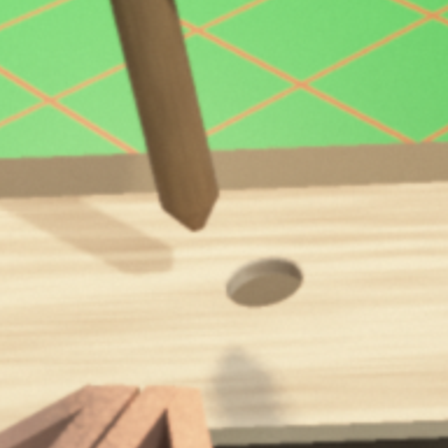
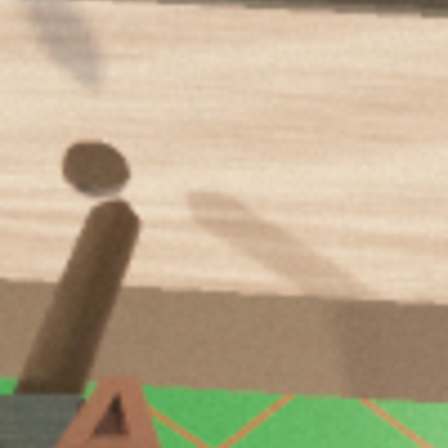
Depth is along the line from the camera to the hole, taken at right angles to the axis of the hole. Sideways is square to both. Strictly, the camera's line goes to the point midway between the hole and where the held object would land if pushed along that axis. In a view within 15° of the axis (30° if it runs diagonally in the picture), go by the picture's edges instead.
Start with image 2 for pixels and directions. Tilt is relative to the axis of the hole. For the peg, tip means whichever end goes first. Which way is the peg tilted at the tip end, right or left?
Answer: Left
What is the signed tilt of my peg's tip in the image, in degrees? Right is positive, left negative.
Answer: -2°
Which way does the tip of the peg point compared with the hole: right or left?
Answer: Left
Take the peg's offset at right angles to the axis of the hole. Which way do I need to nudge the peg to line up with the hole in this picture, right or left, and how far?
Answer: Left, 4.7 mm
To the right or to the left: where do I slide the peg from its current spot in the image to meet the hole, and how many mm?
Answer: To the left, 4.7 mm
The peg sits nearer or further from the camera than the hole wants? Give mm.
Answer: Nearer, 4.0 mm.
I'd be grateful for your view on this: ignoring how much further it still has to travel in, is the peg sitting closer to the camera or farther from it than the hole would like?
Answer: closer
